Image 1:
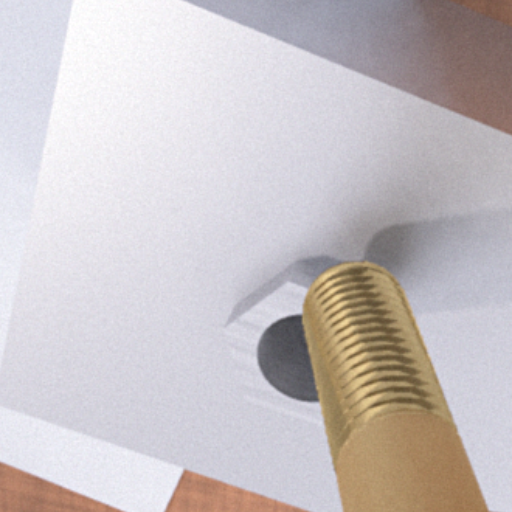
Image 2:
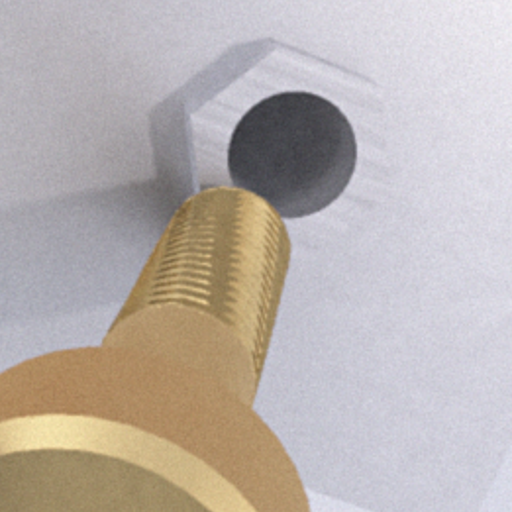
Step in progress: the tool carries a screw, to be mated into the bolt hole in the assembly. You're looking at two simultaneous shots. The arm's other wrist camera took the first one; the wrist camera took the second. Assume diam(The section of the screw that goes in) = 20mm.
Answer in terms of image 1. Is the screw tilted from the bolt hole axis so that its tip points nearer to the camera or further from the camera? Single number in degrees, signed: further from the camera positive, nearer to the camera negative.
7
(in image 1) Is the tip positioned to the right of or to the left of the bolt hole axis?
right
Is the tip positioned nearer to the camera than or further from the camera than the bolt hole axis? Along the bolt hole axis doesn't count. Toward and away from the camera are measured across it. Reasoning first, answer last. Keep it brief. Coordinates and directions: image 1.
Image 1: tip at (354, 306), bolt hole at (308, 359)
Image 2: tip at (228, 245), bolt hole at (292, 155)
Let g be the gap along the axis, d the offset away from image 1's camera, and s the offset to the right in image 1
s ≈ 5.3 mm
In image 1 it looks -12.1 mm out along the axis: 0.55 g + 0.83 d - 0.02 s = -12.1
In image 2 it looks 4.1 mm out along the axis: 0.3 g - 0.48 d - 0.83 s = 4.1
Solving: g = 2.5 mm, d = -16.1 mm
Answer: nearer
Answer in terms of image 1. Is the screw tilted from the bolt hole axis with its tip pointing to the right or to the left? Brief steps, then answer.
Tip at (354, 306)
50 mm back along its center line: (398, 457)
If it were straight, that would be at (306, 469)
The difference has a component of 83.6 px to the right
At about 6.72 px/mm, that's 83.6 / 6.72 = 12.4 mm
Its rear end leans asin(12.4 / 50) = 14° that way, so its tip points to the left
Answer: left
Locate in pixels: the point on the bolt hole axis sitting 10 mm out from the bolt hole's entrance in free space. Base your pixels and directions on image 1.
(299, 387)
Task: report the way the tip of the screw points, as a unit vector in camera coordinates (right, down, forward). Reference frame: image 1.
[-0.22, -0.50, 0.84]
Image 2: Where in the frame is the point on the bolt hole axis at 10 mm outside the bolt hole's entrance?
(305, 170)
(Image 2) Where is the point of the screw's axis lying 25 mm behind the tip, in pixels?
(206, 300)
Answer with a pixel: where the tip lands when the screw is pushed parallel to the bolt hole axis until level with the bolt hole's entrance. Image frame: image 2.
(225, 240)
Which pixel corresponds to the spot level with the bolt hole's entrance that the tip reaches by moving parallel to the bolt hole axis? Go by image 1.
(356, 300)
